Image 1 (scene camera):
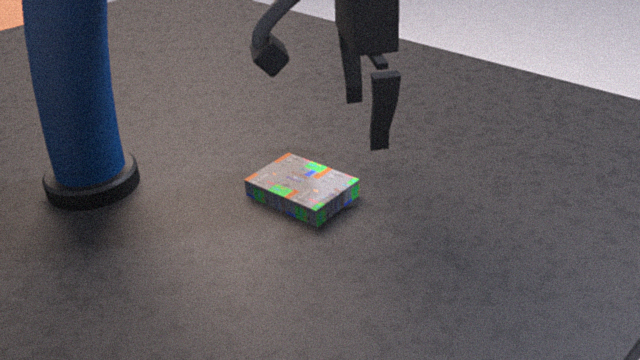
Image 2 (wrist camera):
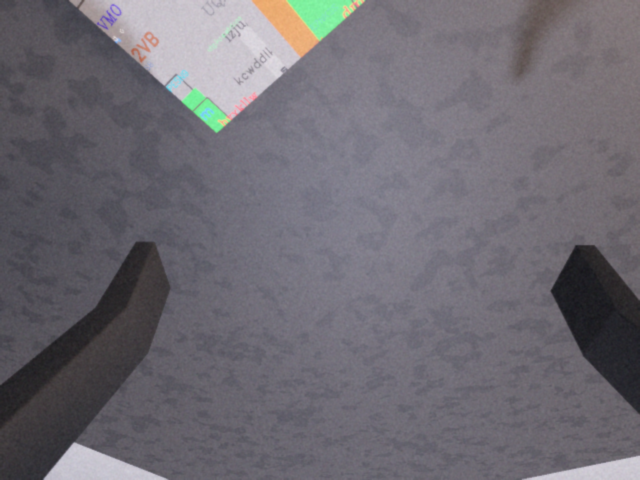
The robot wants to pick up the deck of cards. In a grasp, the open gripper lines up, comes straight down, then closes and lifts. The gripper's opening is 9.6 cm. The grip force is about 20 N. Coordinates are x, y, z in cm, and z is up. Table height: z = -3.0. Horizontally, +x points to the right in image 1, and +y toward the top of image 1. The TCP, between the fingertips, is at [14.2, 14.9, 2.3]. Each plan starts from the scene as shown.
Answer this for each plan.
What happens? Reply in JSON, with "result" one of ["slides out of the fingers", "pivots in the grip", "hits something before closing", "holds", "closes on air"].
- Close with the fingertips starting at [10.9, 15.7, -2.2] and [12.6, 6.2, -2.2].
{"result": "slides out of the fingers"}
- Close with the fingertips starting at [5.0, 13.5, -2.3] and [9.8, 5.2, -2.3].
{"result": "hits something before closing"}
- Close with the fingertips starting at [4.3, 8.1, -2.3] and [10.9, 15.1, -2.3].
{"result": "holds"}
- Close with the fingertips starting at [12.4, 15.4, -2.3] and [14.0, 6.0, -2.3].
{"result": "slides out of the fingers"}
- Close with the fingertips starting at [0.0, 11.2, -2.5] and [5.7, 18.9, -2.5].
{"result": "closes on air"}
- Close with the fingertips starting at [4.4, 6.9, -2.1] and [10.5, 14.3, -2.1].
{"result": "holds"}
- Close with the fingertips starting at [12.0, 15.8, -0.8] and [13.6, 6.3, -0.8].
{"result": "closes on air"}
